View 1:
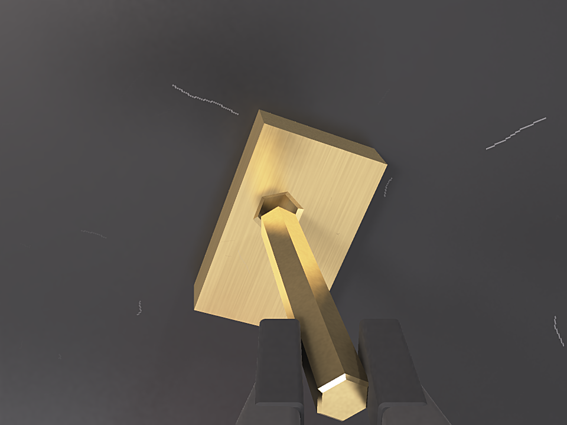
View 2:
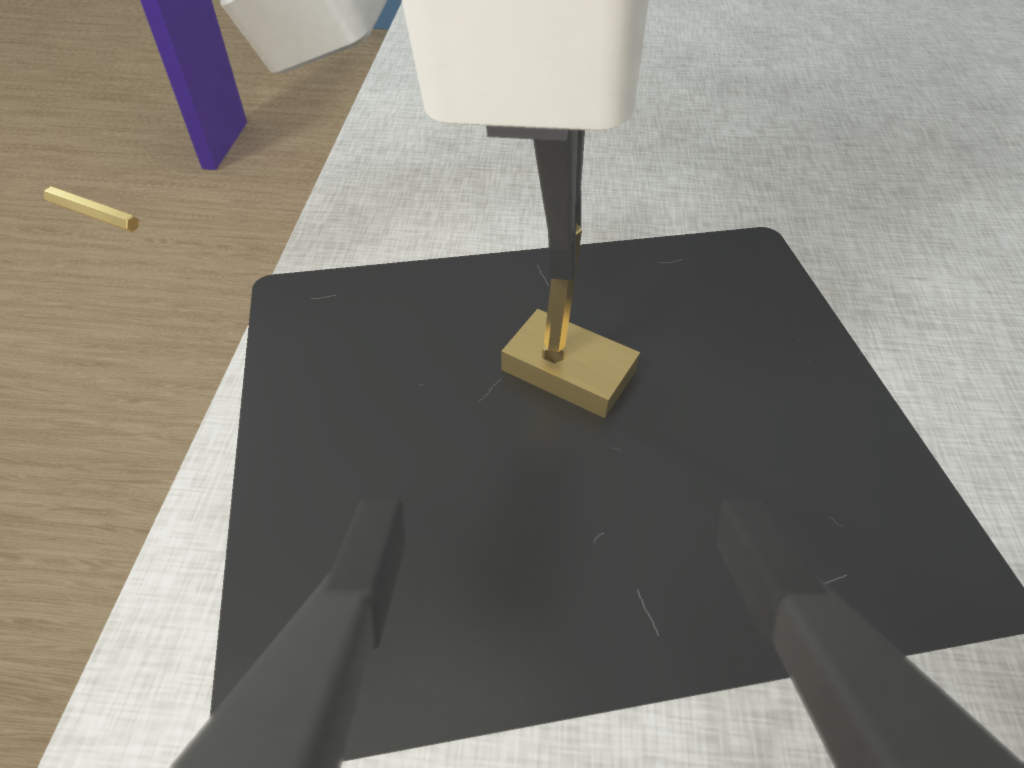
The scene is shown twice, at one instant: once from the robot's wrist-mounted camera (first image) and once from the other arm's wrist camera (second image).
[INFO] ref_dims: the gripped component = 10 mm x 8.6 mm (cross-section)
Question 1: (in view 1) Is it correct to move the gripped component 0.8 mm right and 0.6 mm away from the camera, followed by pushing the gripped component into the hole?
No. Swing the gripped component's rear end 2° left, pivoting on its tip. Twist it 21° clockwise, as seen from its rear end. Then make that move, and slide it straight in.
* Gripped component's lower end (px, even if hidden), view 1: [277, 223]
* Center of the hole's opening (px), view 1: [278, 214]
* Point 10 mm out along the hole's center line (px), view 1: [283, 230]
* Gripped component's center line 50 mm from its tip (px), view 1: [323, 343]
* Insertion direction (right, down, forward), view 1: [-0.13, -0.41, 0.90]
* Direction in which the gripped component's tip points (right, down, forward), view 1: [-0.17, -0.42, 0.89]
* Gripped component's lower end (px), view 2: [554, 345]
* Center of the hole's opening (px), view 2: [554, 353]
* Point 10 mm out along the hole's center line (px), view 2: [555, 338]
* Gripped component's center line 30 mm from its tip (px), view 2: [560, 295]
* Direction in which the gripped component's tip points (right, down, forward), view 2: [-0.05, 0.68, 0.73]
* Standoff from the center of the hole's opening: 6.1 mm
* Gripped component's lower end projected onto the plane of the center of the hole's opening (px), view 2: [553, 354]
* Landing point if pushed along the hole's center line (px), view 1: [274, 213]

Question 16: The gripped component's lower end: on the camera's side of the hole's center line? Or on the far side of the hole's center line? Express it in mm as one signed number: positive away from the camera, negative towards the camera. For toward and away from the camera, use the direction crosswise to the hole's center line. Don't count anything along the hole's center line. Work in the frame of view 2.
-0.9

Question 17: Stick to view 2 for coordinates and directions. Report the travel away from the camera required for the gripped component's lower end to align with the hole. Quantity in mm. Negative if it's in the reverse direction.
0.9
